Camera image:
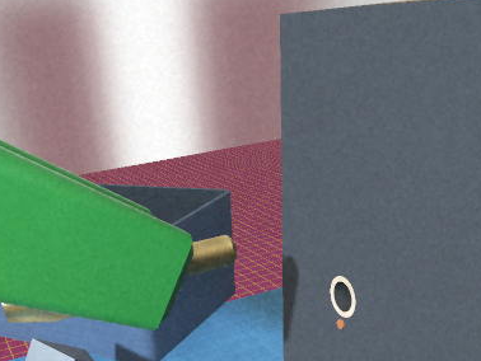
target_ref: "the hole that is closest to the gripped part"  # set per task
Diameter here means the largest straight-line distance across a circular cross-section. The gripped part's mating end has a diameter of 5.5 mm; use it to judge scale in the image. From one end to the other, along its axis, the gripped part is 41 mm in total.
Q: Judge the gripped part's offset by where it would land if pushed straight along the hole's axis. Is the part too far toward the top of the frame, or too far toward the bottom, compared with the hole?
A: Too far toward the top
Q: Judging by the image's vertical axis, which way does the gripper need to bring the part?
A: Down
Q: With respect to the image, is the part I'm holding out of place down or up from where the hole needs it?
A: up
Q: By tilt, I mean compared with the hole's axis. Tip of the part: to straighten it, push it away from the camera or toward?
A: Away
